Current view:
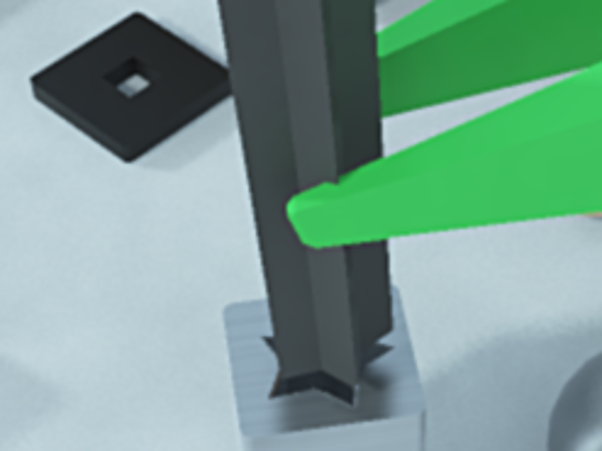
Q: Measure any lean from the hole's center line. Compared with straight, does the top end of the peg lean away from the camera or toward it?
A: toward

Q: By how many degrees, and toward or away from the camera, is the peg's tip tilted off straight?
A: 8 degrees, away from the camera.

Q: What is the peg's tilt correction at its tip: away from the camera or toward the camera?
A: The tip needs 8° toward the camera.

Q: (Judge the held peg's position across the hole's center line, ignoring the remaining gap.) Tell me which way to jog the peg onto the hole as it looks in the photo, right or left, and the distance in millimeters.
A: Left, 1.1 millimeters

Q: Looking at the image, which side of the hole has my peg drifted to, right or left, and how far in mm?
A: Right, 1.1 mm

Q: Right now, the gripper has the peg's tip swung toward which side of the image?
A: Right

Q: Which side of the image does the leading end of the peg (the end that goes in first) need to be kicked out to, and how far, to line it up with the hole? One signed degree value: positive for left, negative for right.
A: 2°

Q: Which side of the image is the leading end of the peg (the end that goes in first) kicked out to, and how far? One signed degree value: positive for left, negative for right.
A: -2°
